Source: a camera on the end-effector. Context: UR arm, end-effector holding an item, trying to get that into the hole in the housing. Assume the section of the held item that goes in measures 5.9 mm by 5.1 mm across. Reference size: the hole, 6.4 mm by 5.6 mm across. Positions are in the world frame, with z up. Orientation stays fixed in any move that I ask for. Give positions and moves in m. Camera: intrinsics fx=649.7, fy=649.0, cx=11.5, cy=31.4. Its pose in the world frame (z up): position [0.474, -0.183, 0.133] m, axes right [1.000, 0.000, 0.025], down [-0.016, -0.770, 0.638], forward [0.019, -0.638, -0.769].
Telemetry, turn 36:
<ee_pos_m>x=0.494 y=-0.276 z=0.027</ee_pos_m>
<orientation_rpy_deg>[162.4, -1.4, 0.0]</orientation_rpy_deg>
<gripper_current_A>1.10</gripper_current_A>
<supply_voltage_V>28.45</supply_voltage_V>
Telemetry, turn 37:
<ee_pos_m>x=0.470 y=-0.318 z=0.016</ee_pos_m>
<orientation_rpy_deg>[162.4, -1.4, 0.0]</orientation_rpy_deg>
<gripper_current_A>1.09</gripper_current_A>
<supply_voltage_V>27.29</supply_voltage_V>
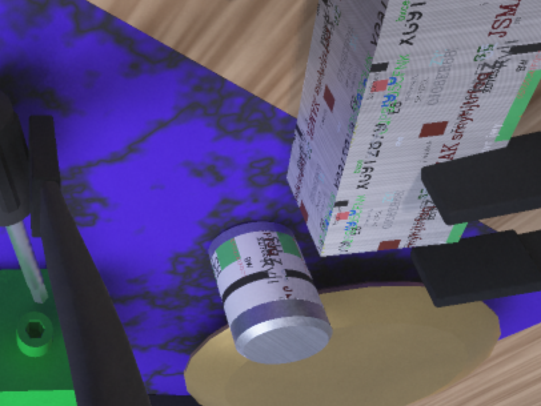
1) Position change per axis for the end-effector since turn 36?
x=-0.024 y=-0.042 z=-0.011
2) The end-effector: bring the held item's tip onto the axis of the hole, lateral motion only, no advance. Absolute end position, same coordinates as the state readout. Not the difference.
x=0.468 y=-0.318 z=0.026
